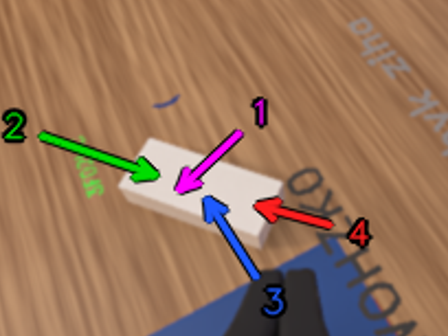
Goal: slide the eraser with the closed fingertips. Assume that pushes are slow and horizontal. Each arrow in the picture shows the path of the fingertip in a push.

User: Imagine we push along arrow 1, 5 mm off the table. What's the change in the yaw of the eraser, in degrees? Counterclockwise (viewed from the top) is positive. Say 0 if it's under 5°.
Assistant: 22
